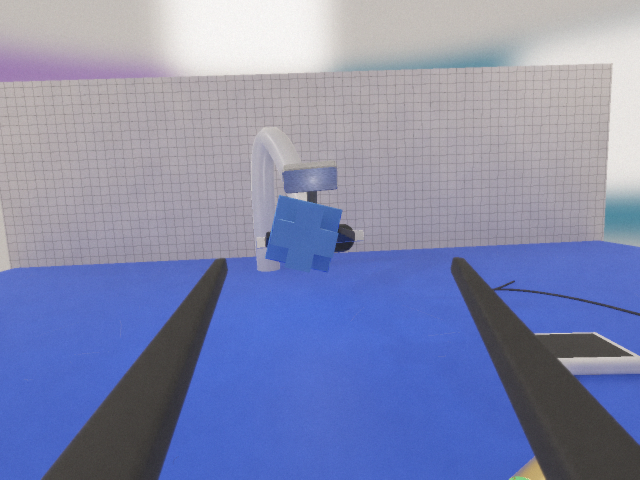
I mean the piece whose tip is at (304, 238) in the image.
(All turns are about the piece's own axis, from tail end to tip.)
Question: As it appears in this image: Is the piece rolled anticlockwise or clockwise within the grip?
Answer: Clockwise
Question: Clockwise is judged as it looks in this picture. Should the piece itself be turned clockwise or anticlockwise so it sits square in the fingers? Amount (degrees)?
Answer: Anticlockwise, 17°
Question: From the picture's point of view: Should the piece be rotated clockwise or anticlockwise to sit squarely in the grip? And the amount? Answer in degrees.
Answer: Anticlockwise, 17°
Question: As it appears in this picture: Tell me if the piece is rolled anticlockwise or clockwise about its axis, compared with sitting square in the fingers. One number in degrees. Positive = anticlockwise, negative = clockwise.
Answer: -17
